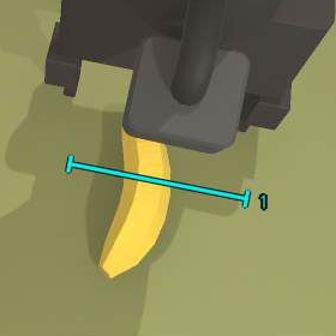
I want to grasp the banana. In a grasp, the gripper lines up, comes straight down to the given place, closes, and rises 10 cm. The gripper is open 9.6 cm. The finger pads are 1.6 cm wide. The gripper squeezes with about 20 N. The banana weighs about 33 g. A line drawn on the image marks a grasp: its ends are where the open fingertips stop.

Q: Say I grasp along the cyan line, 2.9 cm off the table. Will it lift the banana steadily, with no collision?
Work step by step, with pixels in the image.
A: Open fingertips: [69, 163] and [246, 198]
Way in: clear.
Between the pads: nothing. They close 0.6 cm short of it.
Answer: No.
